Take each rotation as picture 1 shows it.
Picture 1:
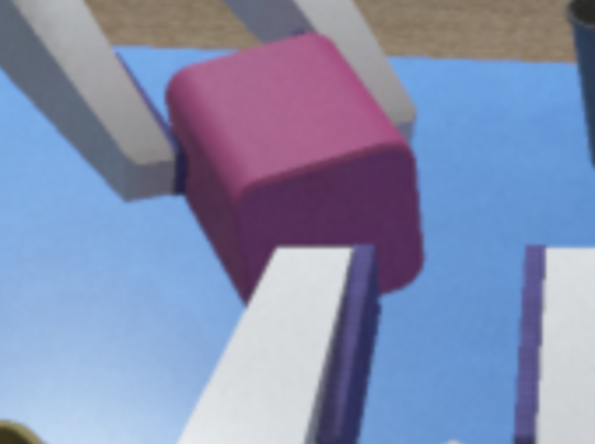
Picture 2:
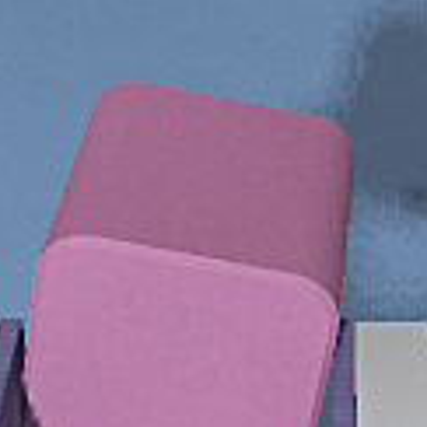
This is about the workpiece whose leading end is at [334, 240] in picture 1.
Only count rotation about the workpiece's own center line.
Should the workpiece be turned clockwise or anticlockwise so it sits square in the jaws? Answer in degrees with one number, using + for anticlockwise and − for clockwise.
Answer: -10.5

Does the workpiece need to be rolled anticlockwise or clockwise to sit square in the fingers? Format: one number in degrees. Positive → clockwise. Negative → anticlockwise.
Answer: 10.5
